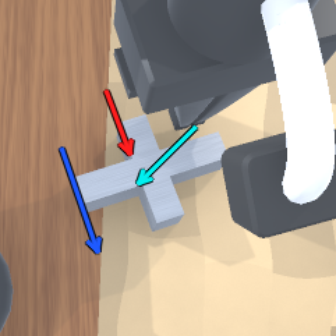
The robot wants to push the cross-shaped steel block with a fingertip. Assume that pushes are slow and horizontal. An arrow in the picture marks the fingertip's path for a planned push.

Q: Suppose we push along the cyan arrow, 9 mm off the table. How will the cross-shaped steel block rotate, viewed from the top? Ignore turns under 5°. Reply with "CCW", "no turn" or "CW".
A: no turn
